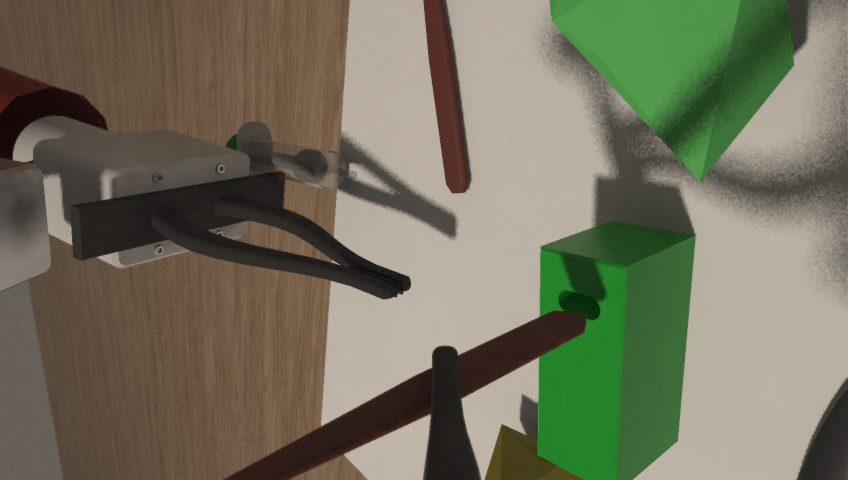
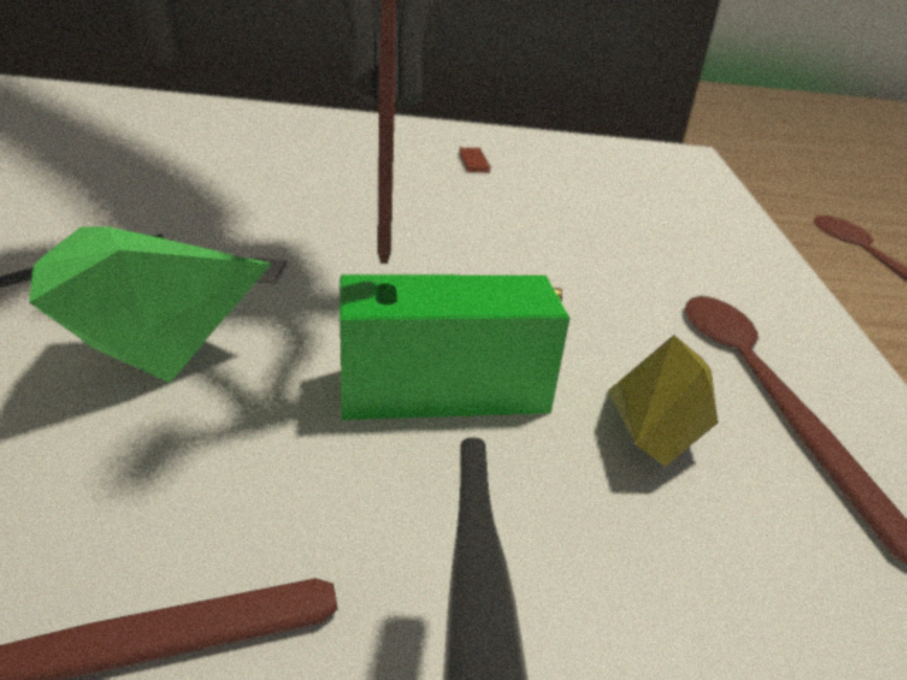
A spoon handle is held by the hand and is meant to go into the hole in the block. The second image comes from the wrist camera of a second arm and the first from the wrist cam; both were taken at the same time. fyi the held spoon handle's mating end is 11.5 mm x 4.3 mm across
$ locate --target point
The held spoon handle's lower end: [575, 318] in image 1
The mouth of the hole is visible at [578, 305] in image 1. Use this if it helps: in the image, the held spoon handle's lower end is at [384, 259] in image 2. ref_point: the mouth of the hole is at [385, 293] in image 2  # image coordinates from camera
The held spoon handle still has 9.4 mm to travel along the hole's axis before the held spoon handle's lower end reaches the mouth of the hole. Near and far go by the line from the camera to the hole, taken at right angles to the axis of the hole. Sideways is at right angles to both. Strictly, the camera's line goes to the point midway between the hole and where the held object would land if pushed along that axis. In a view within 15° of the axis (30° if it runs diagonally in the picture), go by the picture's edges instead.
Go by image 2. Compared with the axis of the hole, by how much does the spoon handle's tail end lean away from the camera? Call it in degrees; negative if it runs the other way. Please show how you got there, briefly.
Leading end at [384, 259]
50 mm back along its center line: [386, 93]
If it were straight, that would be at [386, 93]
The difference has a component of 0.0 px away from the camera
At about 0.84 px/mm, that's 0.0 / 0.84 = 0.0 mm
Its tail end leans asin(0.0 / 50) = 0° that way
Answer: 0

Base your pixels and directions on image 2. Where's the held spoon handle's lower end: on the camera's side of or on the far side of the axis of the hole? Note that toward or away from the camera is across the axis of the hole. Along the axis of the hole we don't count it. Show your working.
Image 2: leading end at [384, 259], hole at [385, 293]
Image 1: leading end at [575, 318], hole at [578, 305]
Let g be the gap along the axis, d the offset away from image 2's camera, and s the offset to the right in image 2
s ≈ -0.8 mm
In image 2 it looks 10.8 mm out along the axis: 0.87 g + 0.49 d = 10.8
In image 1 it looks 2.4 mm out along the axis: 0.63 g - 0.6 d + 0.49 s = 2.4
Solving: g = 9.4 mm, d = 5.3 mm
Answer: Far side

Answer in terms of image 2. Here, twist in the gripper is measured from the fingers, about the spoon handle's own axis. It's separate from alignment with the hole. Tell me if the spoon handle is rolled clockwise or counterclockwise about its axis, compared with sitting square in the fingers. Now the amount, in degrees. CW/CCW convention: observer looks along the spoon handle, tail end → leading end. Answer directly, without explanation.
0°

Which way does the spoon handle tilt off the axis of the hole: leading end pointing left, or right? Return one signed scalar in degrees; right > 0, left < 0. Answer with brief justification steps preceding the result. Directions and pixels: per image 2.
Leading end at [384, 259]
50 mm back along its center line: [386, 93]
If it were straight, that would be at [386, 93]
The difference has a component of 0.0 px left
At about 3.69 px/mm, that's 0.0 / 3.69 = 0.0 mm
Its tail end leans asin(0.0 / 50) = 0° that way
Answer: 0
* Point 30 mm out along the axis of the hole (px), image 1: [510, 338]
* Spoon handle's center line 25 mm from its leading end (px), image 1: [515, 348]
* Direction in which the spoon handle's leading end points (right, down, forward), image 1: [0.73, -0.23, 0.64]
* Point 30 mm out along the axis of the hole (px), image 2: [387, 203]
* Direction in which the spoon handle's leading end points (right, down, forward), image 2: [-0.07, 0.84, 0.54]
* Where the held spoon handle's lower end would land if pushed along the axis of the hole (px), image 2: [383, 285]
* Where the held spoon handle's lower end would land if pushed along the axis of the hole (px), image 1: [595, 308]

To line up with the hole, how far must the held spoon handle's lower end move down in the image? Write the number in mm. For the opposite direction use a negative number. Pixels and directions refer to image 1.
-2.8

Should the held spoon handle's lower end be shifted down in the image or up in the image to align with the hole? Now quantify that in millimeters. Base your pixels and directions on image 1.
2.8 mm up
